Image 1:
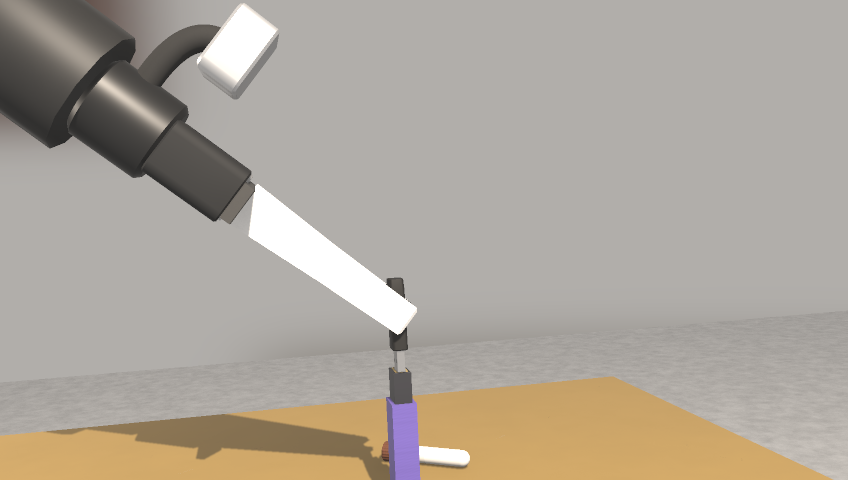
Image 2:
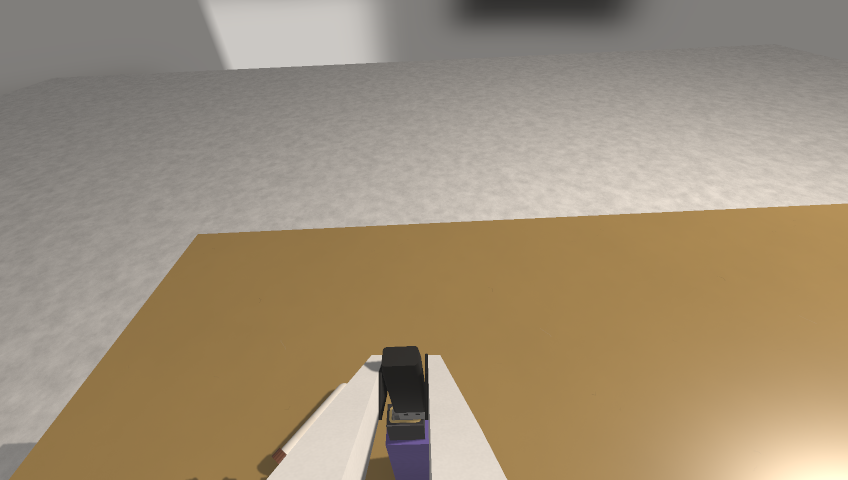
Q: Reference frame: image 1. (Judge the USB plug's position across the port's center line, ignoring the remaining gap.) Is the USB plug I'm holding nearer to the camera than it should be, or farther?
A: It's nearer than it should be.

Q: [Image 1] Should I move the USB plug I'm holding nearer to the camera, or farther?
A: I should move it farther.

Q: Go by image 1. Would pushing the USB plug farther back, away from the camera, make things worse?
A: No

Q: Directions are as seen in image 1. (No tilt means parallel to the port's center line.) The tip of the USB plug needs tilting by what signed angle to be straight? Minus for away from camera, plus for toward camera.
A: -2°

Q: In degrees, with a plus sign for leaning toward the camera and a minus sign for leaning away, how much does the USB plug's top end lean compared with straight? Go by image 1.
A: -2°
